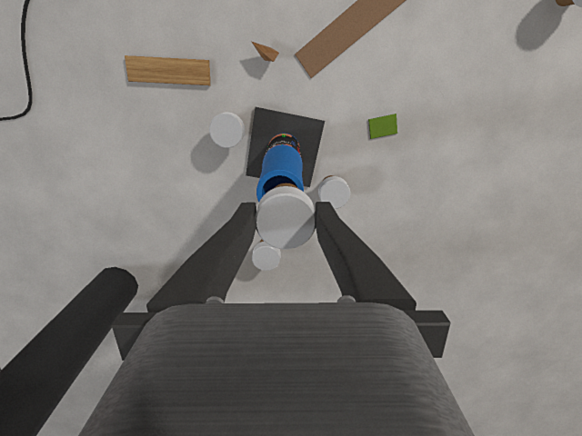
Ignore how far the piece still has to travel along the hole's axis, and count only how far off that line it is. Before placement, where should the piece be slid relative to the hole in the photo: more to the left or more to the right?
It should be slid more to the left.
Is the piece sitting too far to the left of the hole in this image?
No
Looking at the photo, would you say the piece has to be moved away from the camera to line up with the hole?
No
